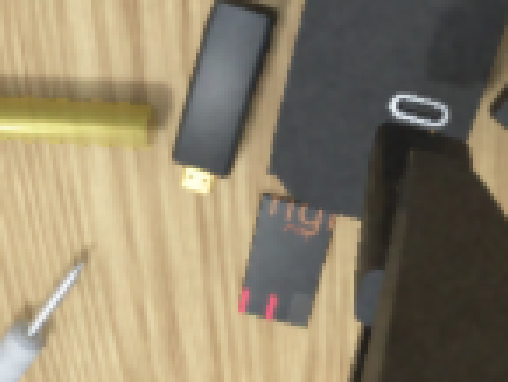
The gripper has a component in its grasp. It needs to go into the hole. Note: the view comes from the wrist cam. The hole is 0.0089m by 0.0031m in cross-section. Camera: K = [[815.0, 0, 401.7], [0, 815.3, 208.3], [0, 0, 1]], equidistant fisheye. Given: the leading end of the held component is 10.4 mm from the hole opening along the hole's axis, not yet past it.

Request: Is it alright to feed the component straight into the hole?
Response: Yes. It's lined up and straight, so slide it straight in.
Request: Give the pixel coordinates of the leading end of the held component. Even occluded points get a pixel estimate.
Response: [420, 134]
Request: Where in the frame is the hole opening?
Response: [420, 110]
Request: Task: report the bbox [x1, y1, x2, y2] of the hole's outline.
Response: [395, 98, 444, 122]
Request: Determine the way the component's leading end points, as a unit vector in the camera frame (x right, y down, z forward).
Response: [0.02, -0.49, 0.87]
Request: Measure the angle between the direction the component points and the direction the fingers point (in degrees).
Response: 0
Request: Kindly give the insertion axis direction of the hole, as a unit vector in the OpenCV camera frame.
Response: [0.02, -0.49, 0.87]
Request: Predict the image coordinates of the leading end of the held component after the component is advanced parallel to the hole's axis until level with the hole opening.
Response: [420, 111]
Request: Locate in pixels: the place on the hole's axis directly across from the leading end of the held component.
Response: [419, 134]
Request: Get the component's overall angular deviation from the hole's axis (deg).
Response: 0
